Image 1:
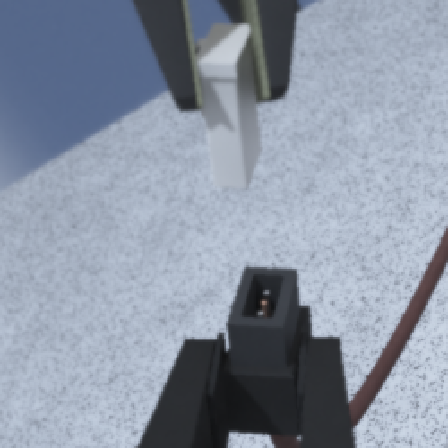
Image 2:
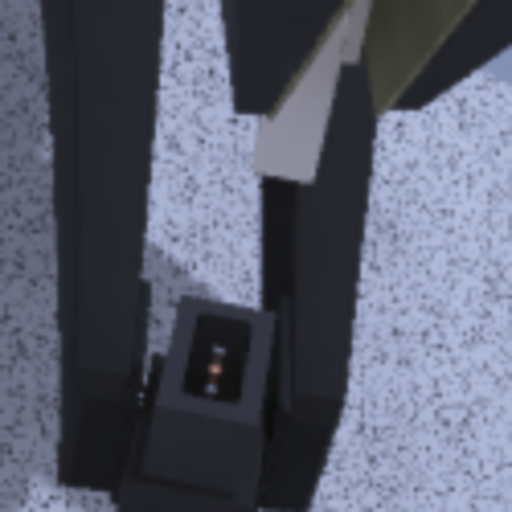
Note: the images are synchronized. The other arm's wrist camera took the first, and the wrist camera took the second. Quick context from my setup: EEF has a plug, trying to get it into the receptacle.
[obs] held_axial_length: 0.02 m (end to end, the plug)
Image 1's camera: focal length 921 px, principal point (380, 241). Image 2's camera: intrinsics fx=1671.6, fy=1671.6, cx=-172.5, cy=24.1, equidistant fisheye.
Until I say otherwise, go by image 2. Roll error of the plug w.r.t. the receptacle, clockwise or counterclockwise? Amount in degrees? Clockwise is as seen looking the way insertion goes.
0°
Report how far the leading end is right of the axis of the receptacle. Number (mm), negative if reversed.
1.6
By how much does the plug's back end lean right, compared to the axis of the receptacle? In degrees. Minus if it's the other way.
0
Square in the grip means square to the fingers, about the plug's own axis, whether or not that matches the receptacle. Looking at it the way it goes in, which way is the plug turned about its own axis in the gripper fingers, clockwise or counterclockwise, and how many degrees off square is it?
19° clockwise
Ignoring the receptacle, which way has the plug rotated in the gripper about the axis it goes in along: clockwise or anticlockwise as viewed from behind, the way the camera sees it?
clockwise
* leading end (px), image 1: (238, 169)
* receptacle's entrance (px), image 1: (263, 295)
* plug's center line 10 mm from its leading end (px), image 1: (231, 108)
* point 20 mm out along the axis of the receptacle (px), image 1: (252, 193)
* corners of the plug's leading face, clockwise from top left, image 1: (229, 149), (262, 151), (248, 190), (213, 188)
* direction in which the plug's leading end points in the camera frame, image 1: [0.00, 0.80, 0.61]
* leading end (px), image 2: (286, 140)
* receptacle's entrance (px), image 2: (218, 357)
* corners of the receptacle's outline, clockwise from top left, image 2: (198, 311), (253, 322), (239, 405), (180, 393)
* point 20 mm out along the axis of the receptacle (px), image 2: (257, 181)
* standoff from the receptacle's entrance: 24.3 mm
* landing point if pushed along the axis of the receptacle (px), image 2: (236, 358)
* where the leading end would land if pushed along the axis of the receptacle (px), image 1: (252, 296)
